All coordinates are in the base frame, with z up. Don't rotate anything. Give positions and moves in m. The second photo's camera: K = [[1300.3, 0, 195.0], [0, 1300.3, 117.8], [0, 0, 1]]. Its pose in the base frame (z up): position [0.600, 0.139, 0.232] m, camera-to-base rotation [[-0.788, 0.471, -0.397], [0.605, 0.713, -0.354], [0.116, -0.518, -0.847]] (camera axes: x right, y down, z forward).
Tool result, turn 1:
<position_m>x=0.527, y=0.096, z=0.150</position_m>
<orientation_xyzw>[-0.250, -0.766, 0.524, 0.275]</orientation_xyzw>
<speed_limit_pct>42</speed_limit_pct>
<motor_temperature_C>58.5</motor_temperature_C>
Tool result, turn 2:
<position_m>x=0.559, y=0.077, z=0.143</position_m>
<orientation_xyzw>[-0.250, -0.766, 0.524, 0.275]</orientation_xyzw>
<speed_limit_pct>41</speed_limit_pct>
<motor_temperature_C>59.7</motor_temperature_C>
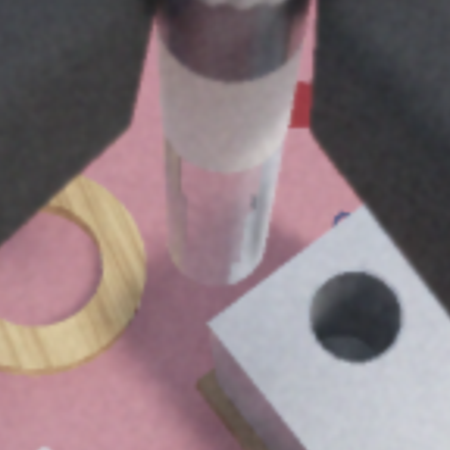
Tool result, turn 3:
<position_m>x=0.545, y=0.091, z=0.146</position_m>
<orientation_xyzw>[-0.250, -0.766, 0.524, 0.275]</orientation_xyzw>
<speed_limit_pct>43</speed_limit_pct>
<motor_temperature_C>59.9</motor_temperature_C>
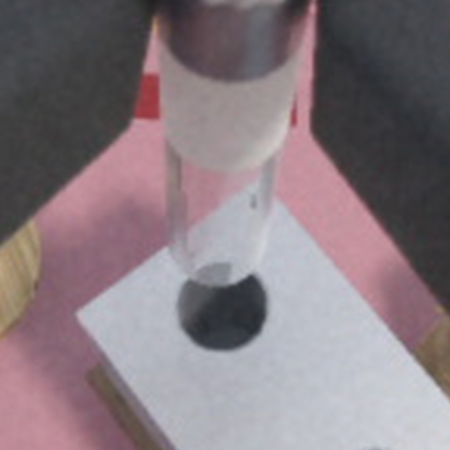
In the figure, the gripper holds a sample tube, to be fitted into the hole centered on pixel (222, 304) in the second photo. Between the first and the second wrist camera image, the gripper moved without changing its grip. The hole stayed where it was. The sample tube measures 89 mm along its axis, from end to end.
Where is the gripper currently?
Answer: x=0.545, y=0.091, z=0.146
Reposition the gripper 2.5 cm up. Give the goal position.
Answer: x=0.545, y=0.091, z=0.171
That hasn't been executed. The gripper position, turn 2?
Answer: x=0.559, y=0.077, z=0.143
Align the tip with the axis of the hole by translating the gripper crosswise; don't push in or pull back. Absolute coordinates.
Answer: x=0.545, y=0.091, z=0.146
